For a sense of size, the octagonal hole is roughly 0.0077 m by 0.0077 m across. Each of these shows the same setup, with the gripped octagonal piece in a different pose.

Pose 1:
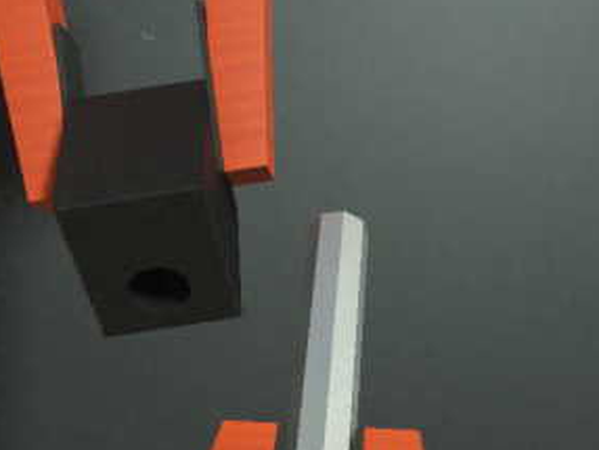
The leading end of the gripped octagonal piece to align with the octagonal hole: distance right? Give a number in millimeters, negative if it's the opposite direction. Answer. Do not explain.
-22.6

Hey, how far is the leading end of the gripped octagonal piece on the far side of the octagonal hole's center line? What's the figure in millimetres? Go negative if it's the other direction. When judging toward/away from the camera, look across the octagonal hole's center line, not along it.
-10.0

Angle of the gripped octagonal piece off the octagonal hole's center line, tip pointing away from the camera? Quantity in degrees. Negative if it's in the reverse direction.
-1

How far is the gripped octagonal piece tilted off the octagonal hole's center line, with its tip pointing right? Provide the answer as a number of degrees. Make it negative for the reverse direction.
9

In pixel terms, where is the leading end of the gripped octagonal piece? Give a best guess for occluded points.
(338, 232)

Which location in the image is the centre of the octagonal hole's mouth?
(158, 290)

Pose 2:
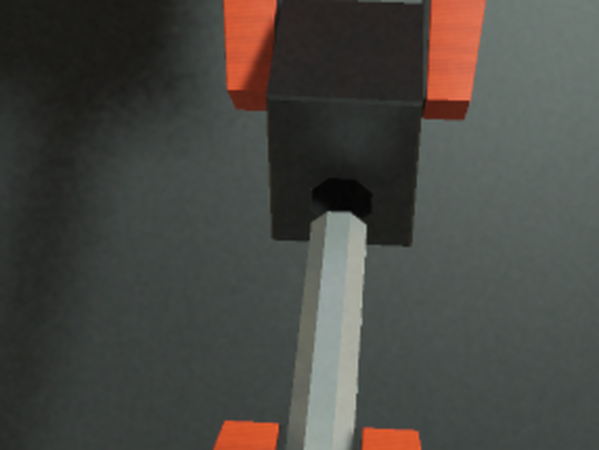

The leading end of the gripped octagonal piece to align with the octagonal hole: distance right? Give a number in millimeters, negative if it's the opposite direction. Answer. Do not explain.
0.0

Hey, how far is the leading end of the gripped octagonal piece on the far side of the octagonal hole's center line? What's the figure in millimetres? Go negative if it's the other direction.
0.0

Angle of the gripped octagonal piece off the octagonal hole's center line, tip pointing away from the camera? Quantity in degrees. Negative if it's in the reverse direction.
0

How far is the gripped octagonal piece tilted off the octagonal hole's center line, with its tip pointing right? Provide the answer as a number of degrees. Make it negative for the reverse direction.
0

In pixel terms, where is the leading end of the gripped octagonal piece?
(338, 232)

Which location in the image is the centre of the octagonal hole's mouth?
(341, 202)

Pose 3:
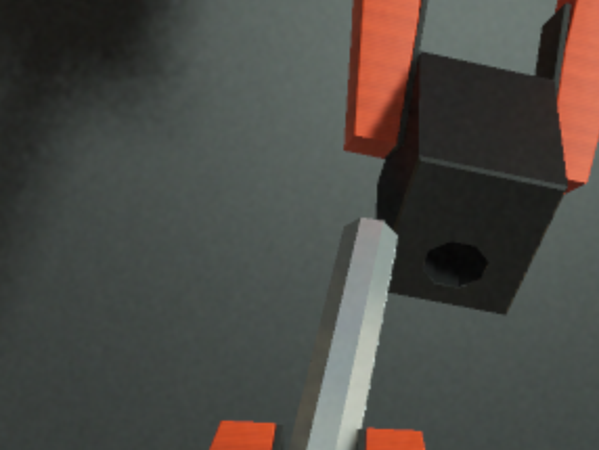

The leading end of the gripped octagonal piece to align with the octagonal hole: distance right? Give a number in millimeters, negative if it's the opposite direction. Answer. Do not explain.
10.7

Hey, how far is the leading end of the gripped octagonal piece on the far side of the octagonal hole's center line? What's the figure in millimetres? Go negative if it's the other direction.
-5.9

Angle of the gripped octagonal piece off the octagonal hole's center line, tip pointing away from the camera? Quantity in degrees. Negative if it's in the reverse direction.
2

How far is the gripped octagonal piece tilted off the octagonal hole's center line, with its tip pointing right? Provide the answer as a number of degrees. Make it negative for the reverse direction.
6

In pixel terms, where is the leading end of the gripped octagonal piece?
(369, 239)

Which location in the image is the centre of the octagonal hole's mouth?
(455, 265)

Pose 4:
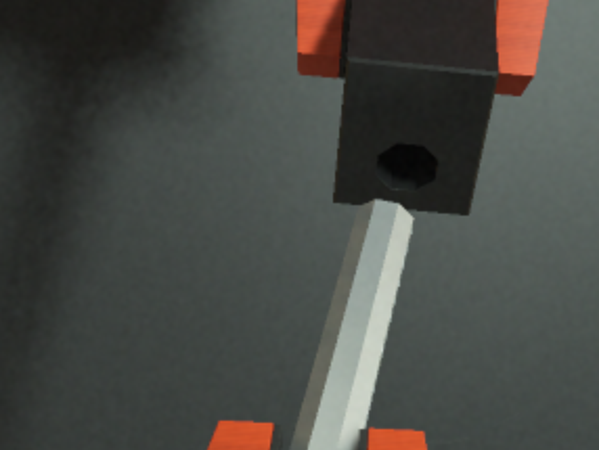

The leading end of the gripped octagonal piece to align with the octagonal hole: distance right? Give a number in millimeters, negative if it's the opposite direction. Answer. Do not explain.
2.5

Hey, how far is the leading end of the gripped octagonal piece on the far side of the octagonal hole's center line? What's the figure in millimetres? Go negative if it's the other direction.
-2.0

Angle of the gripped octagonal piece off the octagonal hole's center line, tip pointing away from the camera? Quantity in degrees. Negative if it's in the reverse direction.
-6

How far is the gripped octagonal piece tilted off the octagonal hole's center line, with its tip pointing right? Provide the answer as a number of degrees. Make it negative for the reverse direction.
9

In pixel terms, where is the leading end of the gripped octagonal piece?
(385, 219)

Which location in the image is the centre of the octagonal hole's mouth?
(406, 167)

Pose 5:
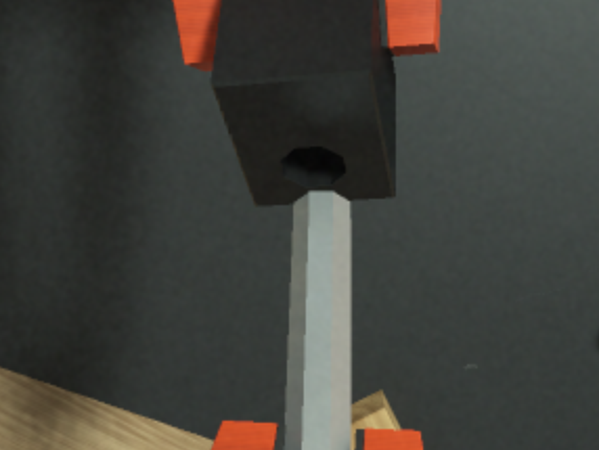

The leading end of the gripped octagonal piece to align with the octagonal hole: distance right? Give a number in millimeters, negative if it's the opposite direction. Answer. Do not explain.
-1.4

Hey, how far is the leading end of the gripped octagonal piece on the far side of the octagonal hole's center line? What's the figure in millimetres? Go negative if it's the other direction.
-0.4

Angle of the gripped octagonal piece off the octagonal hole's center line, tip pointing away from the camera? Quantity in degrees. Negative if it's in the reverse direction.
3

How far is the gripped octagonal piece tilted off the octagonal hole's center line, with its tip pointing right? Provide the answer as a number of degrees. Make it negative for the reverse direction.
-1

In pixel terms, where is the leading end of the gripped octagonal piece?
(322, 209)

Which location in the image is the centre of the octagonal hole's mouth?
(313, 167)

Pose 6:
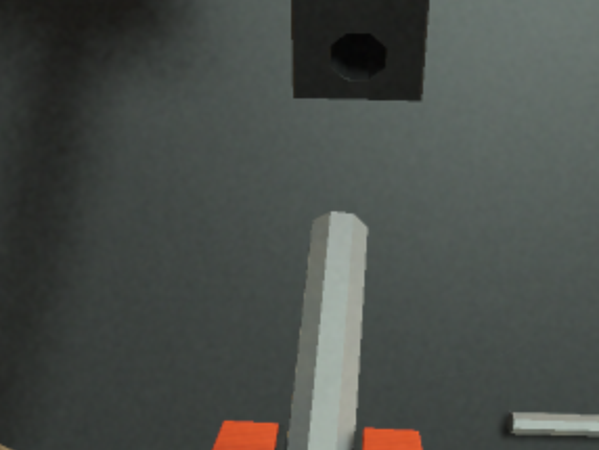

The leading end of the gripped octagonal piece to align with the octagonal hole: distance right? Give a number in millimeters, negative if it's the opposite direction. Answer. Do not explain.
1.8

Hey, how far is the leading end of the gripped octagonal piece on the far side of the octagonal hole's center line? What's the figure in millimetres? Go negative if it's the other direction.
5.8

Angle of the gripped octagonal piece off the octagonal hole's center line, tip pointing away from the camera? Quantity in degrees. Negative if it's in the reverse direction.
1

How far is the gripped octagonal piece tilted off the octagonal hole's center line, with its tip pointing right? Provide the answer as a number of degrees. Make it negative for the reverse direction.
2

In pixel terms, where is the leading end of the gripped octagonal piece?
(338, 232)

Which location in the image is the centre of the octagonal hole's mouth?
(357, 57)

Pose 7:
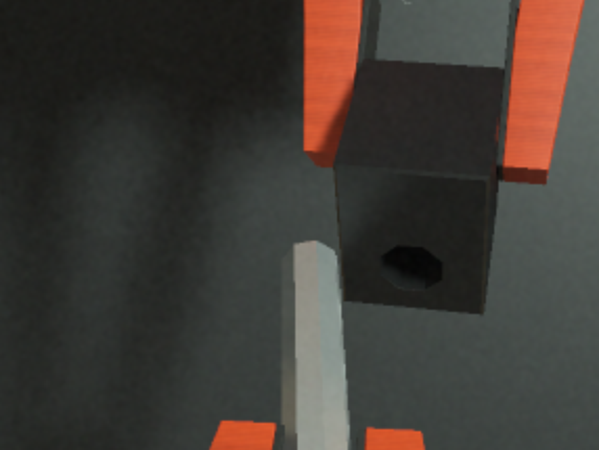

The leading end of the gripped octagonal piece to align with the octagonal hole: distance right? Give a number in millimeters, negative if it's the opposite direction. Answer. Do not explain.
12.5

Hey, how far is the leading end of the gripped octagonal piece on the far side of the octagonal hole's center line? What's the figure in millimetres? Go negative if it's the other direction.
2.1

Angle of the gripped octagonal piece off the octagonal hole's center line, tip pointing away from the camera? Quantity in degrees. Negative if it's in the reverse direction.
13

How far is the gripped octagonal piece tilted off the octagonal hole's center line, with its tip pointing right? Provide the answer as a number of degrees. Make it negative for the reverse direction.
-11

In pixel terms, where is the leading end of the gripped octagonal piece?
(310, 263)

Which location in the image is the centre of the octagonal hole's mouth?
(411, 268)

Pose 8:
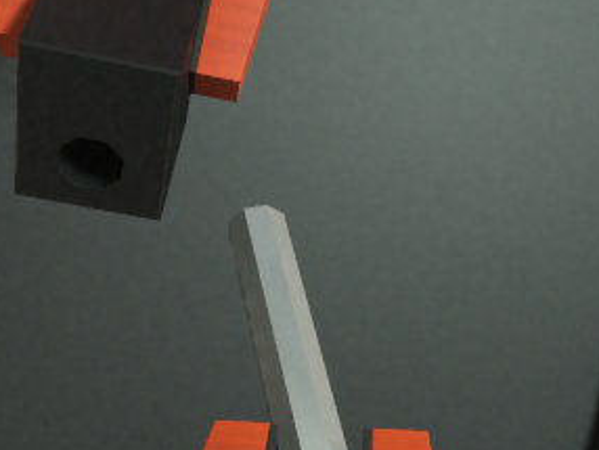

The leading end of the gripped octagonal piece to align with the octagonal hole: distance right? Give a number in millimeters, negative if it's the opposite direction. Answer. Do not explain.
-21.1

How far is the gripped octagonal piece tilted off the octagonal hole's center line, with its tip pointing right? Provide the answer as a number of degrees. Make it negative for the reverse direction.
-17

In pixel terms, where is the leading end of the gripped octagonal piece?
(256, 225)

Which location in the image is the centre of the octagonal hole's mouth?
(90, 164)
